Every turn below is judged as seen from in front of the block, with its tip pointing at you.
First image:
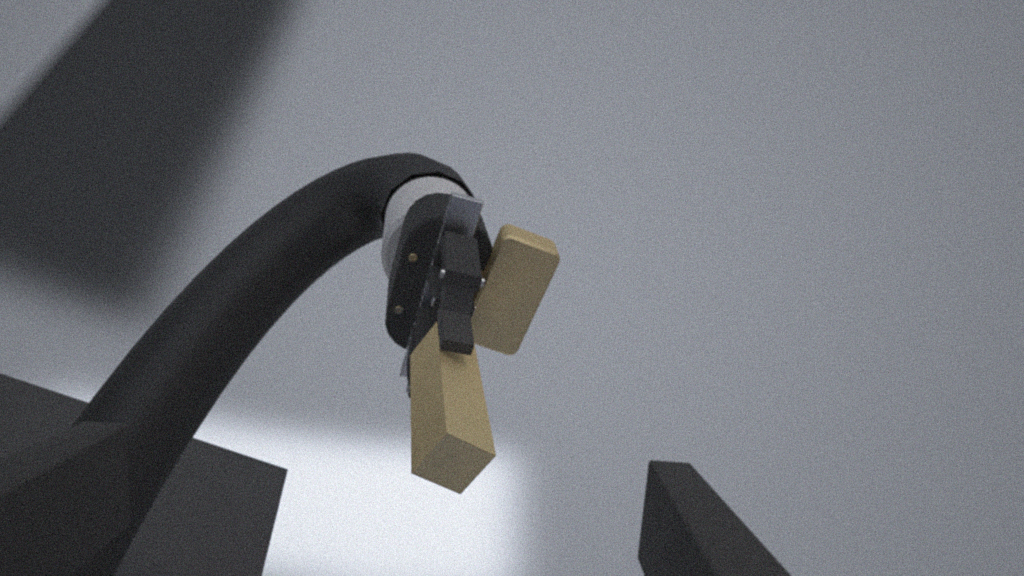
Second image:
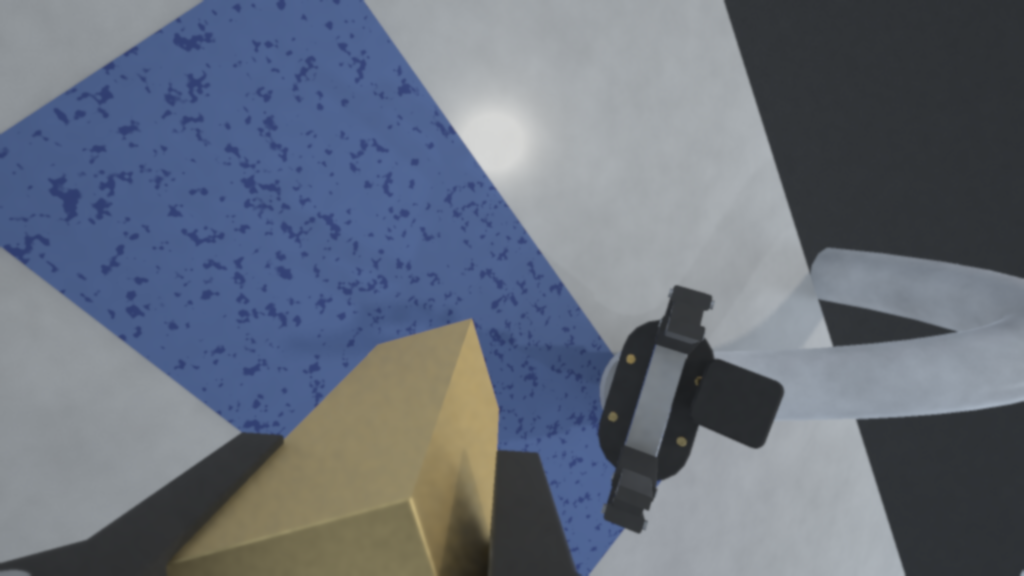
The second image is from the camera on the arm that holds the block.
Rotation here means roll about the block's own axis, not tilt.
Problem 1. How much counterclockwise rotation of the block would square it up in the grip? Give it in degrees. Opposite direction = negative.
20
